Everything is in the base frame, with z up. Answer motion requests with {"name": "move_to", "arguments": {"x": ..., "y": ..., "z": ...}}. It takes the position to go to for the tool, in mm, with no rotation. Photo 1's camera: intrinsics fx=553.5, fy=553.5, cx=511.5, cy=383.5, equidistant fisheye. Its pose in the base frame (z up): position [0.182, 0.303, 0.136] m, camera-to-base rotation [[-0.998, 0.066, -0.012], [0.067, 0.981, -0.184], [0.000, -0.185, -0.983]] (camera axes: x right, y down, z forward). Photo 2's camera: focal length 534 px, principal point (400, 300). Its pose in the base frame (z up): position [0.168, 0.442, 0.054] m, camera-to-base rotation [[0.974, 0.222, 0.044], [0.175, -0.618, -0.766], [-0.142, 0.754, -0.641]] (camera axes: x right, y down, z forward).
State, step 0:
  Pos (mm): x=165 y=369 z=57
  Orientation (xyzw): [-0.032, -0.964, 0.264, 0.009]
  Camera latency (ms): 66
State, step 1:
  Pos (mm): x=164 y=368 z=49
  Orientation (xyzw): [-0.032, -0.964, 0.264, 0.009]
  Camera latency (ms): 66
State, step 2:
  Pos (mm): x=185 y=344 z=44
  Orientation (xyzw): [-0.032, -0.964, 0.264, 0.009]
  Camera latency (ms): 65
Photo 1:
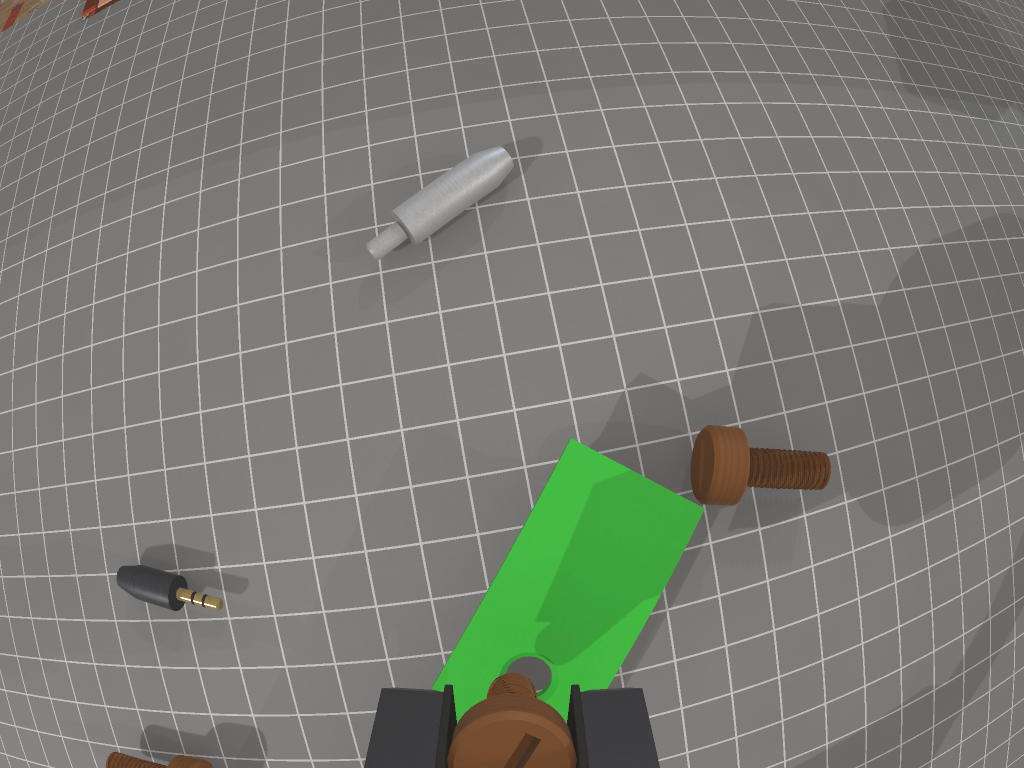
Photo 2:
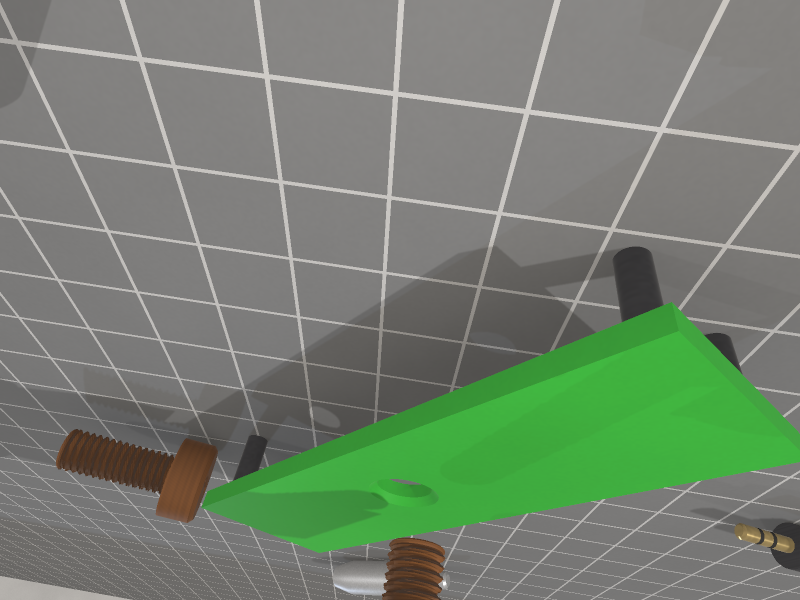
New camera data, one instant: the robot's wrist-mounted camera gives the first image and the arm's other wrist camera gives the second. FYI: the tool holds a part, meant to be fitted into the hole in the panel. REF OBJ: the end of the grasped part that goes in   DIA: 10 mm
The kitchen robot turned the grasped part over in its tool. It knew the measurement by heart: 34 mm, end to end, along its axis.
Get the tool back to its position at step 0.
{"name": "move_to", "arguments": {"x": 165, "y": 369, "z": 57}}
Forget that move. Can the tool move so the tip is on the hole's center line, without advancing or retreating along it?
{"name": "move_to", "arguments": {"x": 181, "y": 344, "z": 44}}
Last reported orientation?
[-0.032, -0.964, 0.264, 0.009]
